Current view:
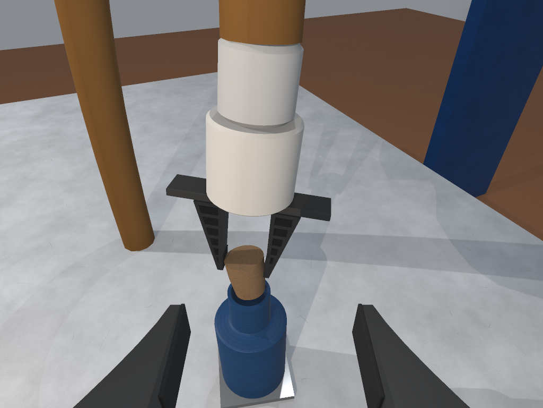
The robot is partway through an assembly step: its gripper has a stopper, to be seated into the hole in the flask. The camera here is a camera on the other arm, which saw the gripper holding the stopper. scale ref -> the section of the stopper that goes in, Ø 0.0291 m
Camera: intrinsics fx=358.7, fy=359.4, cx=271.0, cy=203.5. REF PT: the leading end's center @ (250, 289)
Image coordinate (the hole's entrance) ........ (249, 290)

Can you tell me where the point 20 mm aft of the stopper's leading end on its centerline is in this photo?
(246, 270)
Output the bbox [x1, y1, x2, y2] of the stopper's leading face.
[235, 279, 264, 300]
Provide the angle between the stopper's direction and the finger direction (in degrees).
13.3
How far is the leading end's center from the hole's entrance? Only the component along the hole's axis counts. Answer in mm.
2.5 mm
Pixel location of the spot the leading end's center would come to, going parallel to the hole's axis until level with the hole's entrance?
(250, 291)
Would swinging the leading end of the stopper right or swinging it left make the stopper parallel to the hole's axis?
left
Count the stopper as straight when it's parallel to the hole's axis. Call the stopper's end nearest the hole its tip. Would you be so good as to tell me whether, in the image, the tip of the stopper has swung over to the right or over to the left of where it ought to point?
It has swung 6.0° over to the right.
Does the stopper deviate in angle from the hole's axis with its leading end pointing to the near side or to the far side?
near side
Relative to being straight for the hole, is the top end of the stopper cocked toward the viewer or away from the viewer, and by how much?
Away from the viewer, 9.6°
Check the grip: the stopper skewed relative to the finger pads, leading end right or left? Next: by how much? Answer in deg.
13.0° right
